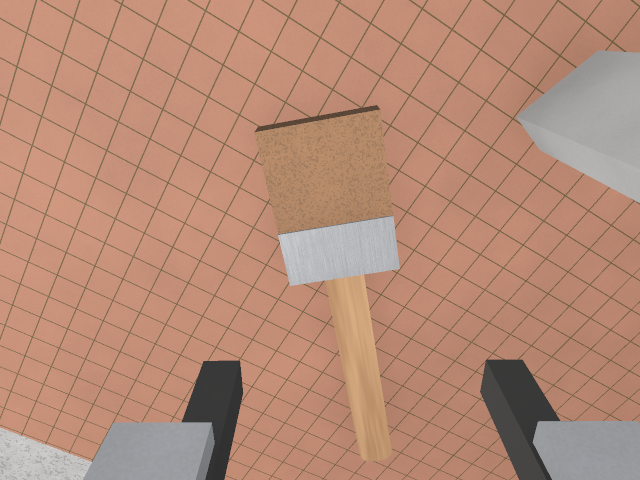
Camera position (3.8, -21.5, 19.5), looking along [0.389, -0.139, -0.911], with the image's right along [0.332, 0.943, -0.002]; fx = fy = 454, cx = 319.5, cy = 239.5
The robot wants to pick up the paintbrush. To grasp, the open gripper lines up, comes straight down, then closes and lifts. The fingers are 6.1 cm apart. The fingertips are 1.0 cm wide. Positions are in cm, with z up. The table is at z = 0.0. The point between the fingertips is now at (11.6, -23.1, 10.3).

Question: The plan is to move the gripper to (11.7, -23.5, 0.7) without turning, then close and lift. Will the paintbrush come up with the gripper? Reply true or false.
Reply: true

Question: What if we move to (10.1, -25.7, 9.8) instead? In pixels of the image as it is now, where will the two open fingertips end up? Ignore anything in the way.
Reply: (129, 344) and (364, 343)

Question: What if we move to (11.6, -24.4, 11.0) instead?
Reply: (191, 405) and (439, 404)

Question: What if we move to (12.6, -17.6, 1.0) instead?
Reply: (403, 211) and (543, 210)

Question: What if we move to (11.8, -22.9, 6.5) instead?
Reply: (269, 298) and (453, 297)
